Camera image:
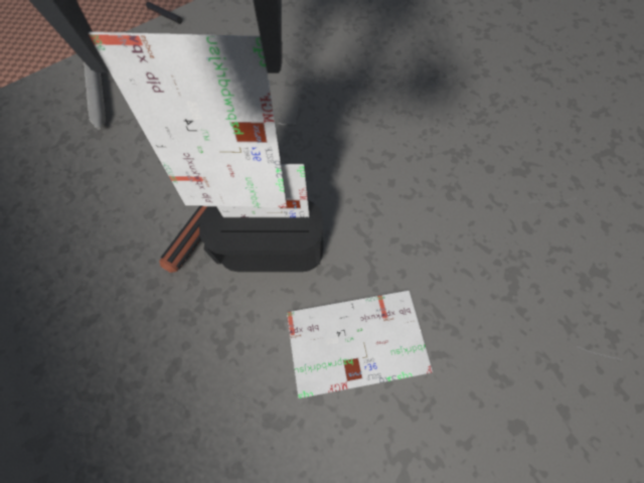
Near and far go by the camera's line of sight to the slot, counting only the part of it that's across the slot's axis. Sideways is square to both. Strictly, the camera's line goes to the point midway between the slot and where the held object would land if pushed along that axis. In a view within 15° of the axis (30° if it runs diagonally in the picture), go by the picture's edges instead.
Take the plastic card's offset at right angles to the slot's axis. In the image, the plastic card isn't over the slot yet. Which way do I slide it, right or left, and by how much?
Right, 8.8 mm
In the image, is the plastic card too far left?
Yes
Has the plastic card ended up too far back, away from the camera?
Yes
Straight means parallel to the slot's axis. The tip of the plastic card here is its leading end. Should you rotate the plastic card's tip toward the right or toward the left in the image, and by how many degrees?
Toward the right, 5°
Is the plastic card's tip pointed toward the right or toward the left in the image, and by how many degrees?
Toward the left, 5°
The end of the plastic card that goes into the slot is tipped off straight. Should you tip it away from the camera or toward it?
away
